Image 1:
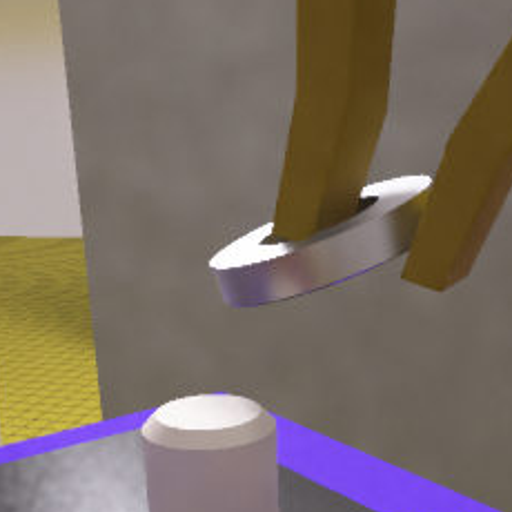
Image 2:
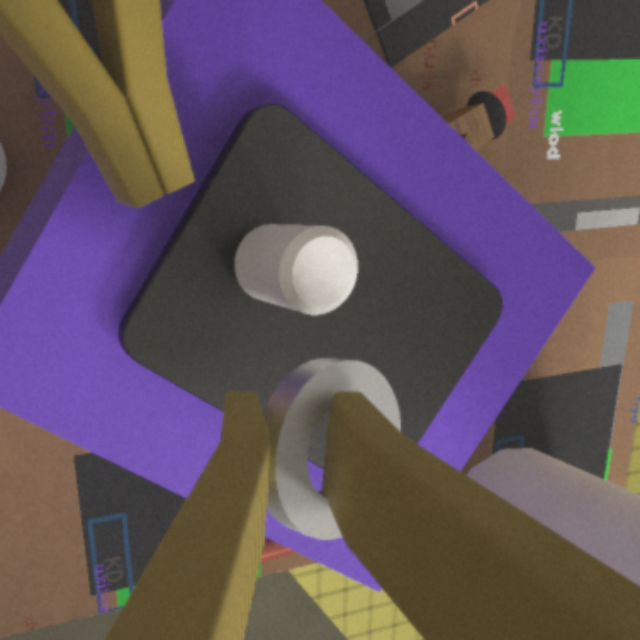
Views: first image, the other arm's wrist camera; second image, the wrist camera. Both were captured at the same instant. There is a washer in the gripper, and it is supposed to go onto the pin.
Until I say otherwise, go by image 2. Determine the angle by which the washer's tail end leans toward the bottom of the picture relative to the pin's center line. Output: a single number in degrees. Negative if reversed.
-12.5
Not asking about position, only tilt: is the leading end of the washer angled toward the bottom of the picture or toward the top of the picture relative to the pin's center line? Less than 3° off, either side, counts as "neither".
down
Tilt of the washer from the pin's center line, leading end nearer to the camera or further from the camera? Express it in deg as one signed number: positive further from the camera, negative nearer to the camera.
-13.7
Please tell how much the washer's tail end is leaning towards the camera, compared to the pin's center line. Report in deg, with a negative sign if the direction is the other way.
-13.7
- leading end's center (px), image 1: (331, 259)
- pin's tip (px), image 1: (208, 411)
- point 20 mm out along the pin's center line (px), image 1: (199, 254)
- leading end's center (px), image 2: (319, 445)
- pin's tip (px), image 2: (323, 272)
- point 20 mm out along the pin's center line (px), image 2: (382, 281)
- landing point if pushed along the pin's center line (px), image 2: (287, 423)
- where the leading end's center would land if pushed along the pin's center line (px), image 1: (331, 349)
